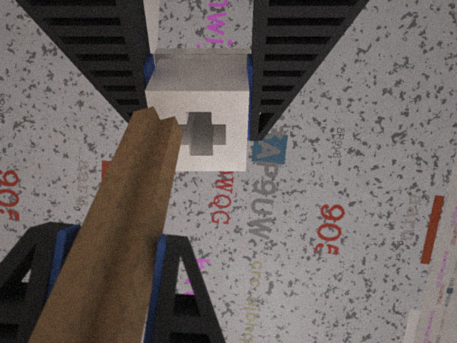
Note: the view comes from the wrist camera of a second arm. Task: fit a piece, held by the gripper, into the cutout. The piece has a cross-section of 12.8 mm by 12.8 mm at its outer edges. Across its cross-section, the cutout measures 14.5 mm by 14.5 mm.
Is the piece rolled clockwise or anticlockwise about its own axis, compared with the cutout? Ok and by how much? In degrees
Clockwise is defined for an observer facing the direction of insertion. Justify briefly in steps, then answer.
Across its tip, its midline runs from (131, 136) to (179, 124)
Matched to the cutout, that would run from (129, 130) to (180, 130)
So it's rolled about 16° anticlockwise
Final answer: anticlockwise, 16°
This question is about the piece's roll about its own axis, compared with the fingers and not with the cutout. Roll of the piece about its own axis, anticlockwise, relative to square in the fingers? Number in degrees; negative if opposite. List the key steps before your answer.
Across its tip, its midline runs from (131, 136) to (179, 124)
Square in the fingers, that would run from (128, 125) to (180, 135)
So it's rolled about 29° anticlockwise
Final answer: 29
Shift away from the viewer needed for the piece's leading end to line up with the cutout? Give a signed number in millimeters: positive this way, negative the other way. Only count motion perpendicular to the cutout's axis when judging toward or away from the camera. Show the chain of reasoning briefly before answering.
Tip at (155, 130), cutout at (200, 134)
Gap along the axis ≈ 7.2 mm
Pushed straight in, it lands at (159, 116)
Its miss has a component of 8.8 px toward the viewer
Scale that way ≈ 3.11 px/mm
Offset = 8.8 / 3.11 = 2.8 mm
Final answer: 2.8
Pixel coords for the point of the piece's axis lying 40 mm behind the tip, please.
(108, 273)
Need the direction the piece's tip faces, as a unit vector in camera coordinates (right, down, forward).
[0.00, -0.64, 0.77]
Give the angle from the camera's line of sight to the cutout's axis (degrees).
34°
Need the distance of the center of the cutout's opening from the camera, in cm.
9.0 cm
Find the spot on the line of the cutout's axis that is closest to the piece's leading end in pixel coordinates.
(198, 150)
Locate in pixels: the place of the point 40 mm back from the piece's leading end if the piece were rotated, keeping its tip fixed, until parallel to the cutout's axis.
(108, 273)
